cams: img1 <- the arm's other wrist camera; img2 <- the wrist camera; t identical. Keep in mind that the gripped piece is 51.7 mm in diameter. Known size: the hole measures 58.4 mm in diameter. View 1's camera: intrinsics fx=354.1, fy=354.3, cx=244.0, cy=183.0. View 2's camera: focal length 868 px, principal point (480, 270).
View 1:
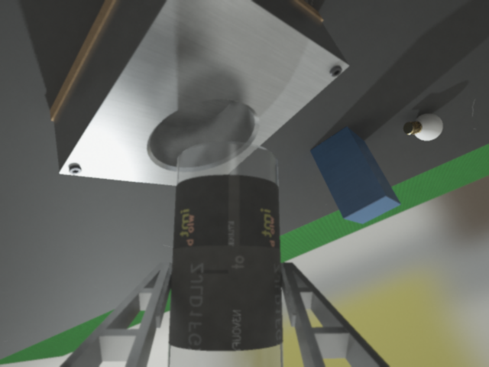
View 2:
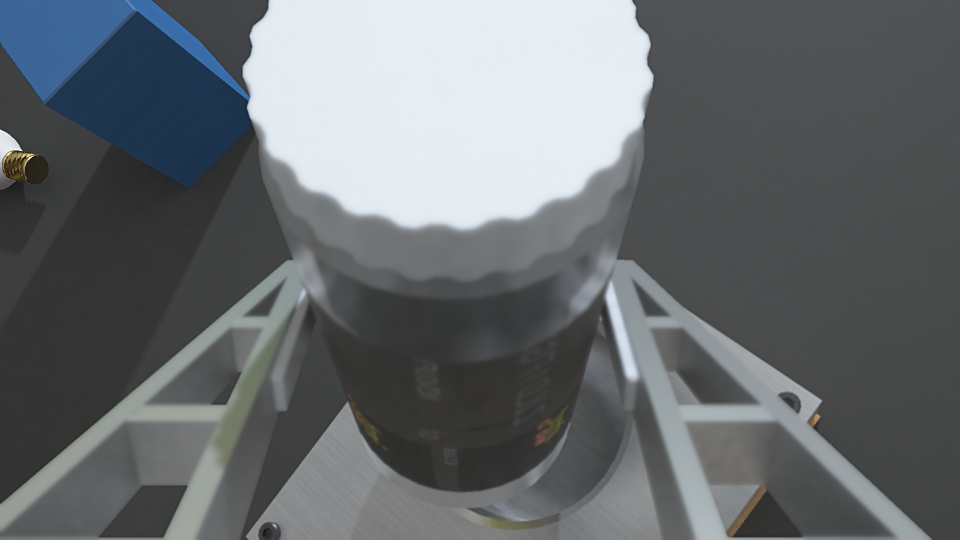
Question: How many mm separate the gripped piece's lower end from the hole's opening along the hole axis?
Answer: 15.6 mm
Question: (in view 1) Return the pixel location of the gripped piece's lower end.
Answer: (227, 158)
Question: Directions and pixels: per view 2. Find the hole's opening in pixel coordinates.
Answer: (512, 403)
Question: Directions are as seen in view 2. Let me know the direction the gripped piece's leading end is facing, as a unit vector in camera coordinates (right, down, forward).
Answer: [0.00, 0.48, 0.88]
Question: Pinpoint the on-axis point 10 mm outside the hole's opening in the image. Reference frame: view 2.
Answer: (501, 398)
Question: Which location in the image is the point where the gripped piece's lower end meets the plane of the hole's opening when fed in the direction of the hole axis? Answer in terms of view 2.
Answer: (483, 411)
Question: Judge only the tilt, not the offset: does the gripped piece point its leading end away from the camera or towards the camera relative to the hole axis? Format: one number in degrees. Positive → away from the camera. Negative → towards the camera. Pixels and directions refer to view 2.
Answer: 11
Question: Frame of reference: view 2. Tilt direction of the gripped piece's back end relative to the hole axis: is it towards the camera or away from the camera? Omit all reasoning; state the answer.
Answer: Towards
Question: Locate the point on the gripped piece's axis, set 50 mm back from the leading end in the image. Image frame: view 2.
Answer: (460, 313)
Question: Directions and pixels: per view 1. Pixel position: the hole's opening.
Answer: (205, 140)
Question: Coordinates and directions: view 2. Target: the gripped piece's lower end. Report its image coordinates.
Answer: (464, 403)
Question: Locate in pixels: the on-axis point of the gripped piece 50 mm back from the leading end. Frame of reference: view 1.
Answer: (226, 256)
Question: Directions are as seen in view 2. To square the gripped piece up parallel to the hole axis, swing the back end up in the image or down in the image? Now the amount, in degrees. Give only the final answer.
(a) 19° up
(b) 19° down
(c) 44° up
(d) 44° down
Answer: b
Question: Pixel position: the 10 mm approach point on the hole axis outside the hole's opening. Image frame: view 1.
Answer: (210, 155)
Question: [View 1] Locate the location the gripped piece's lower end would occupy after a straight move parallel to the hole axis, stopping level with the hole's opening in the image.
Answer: (219, 135)
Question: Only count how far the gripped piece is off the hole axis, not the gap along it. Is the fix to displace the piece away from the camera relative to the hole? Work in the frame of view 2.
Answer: No
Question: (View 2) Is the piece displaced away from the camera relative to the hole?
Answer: Yes
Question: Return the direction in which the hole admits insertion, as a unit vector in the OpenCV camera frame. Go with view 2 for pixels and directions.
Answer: [0.30, 0.27, 0.91]
